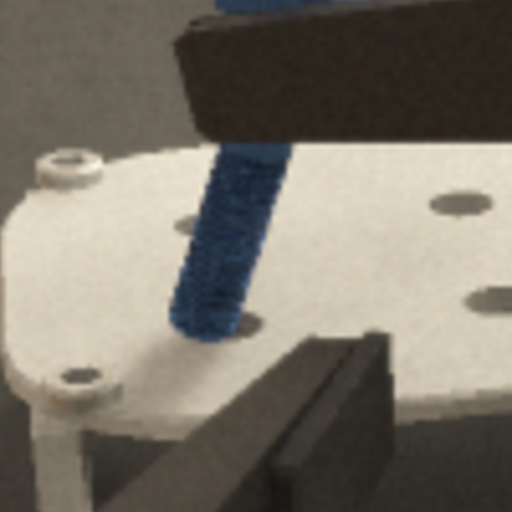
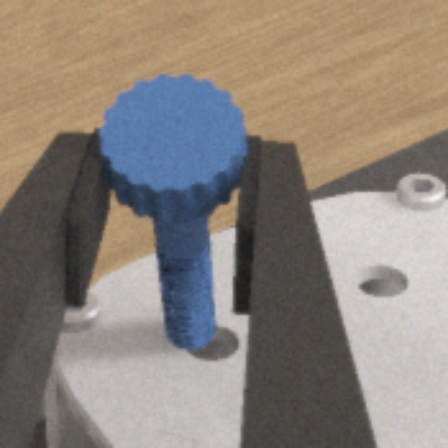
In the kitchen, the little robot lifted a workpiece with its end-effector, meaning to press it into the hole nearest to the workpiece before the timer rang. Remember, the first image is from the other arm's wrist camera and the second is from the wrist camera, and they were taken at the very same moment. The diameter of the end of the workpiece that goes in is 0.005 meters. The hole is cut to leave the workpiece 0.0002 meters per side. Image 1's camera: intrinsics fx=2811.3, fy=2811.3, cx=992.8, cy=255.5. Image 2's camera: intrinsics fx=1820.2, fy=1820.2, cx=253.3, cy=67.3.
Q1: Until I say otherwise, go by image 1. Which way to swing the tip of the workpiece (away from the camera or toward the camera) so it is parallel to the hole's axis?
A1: Toward
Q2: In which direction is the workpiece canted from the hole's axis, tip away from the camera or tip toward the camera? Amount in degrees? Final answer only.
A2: Away, 12 degrees
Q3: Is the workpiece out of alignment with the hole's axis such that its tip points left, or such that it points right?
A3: Left
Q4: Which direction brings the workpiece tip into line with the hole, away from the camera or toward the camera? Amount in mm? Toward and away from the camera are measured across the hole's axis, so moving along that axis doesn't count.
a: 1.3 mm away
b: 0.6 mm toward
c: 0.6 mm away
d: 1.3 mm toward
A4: a
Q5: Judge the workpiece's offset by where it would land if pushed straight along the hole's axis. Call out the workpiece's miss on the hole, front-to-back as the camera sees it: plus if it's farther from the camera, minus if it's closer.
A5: -1.3 mm
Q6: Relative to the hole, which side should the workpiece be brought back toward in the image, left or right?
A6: Right
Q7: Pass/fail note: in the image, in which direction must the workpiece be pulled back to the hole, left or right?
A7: Right
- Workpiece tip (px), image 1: [201, 323]
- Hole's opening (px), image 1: [227, 325]
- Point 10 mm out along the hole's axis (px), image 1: [217, 197]
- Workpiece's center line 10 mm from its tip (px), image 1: [236, 210]
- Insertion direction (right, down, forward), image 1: [-0.04, 0.92, 0.39]
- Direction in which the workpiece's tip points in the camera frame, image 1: [-0.38, 0.80, 0.47]
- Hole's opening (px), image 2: [211, 342]
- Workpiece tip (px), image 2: [190, 328]
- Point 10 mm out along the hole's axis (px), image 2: [212, 257]
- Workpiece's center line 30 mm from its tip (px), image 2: [173, 140]
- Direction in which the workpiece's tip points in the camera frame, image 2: [0.02, 0.63, 0.78]
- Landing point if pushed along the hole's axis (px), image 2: [190, 336]
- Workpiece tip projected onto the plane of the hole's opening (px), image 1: [202, 335]
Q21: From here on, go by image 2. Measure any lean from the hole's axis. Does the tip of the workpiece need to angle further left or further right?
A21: Further left
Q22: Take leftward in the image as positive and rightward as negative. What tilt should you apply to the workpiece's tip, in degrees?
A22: 3°
